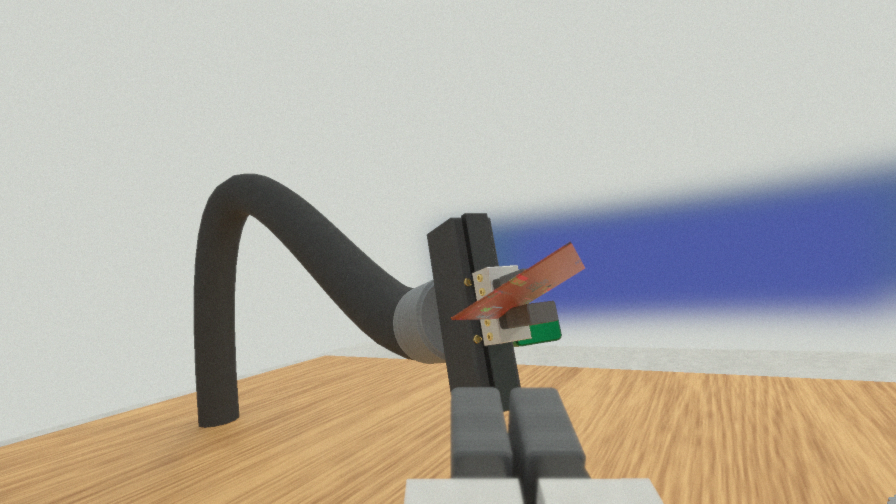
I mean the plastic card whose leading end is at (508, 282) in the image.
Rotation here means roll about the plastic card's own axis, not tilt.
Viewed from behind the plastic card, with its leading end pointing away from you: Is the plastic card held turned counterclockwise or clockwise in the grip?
clockwise
